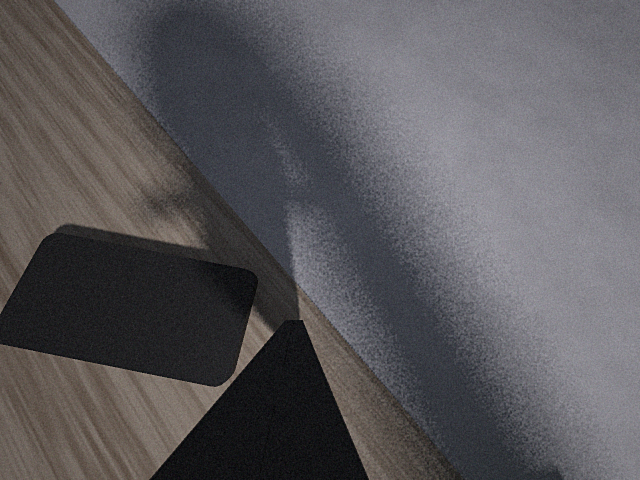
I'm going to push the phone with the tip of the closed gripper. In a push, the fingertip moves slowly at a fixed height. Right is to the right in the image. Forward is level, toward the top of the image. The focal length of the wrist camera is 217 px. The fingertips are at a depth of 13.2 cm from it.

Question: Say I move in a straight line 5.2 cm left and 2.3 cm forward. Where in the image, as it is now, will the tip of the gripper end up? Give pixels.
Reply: (211, 293)

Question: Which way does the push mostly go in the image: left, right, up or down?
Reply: left

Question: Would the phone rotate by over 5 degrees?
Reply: Yes.

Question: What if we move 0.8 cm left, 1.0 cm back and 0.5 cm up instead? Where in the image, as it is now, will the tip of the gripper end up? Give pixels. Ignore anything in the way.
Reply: (279, 353)

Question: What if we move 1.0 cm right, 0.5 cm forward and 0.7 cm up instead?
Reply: (310, 325)

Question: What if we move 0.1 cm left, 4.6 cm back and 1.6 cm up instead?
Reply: (287, 443)

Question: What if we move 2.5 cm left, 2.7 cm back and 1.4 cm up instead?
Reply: (242, 394)

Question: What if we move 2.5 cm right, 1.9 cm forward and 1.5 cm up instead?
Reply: (338, 300)
